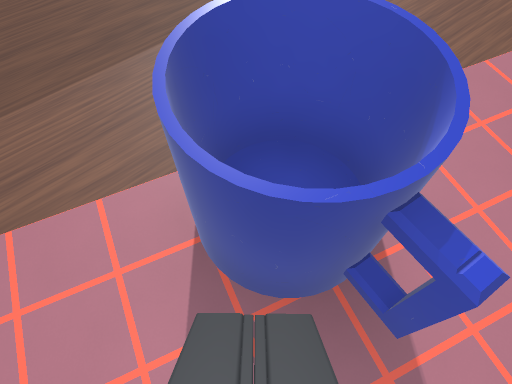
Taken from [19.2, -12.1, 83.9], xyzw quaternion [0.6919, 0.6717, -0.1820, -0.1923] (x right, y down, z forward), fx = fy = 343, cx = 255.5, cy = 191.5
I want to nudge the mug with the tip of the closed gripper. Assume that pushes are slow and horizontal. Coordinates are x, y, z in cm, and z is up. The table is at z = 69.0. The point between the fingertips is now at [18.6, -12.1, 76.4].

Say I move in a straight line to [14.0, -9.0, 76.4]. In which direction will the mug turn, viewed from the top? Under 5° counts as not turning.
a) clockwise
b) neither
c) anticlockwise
c
